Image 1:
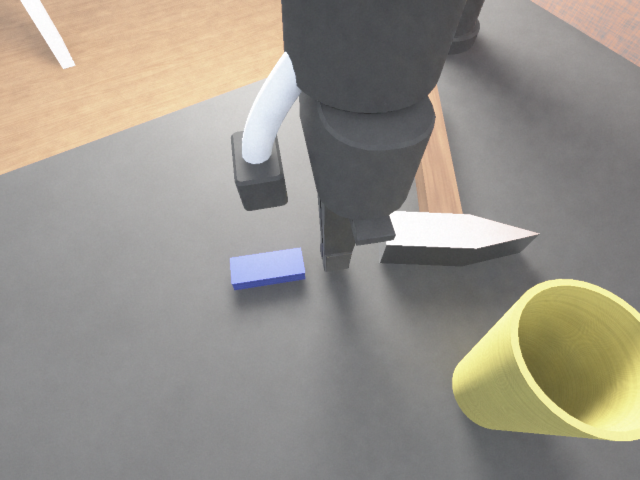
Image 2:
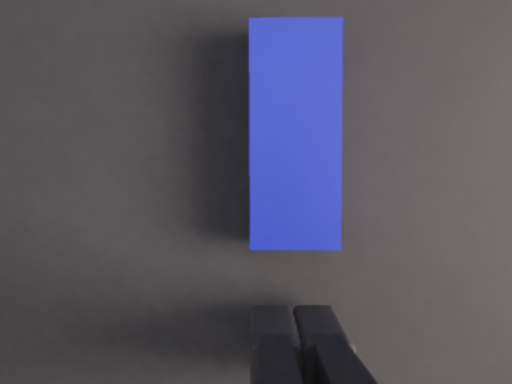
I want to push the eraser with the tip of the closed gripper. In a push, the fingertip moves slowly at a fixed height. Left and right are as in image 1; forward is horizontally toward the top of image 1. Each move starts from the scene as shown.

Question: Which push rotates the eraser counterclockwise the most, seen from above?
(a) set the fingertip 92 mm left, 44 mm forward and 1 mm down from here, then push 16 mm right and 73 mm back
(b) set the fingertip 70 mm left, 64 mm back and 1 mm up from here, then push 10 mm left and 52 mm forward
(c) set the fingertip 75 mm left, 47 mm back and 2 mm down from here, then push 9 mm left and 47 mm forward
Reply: (a)

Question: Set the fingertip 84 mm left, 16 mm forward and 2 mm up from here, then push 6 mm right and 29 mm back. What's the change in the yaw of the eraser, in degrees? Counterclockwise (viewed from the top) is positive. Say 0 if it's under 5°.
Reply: 33

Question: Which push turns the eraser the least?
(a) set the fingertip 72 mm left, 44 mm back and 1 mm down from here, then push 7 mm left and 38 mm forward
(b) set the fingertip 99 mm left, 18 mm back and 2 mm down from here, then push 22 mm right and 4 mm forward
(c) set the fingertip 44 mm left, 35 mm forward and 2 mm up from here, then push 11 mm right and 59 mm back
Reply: (b)
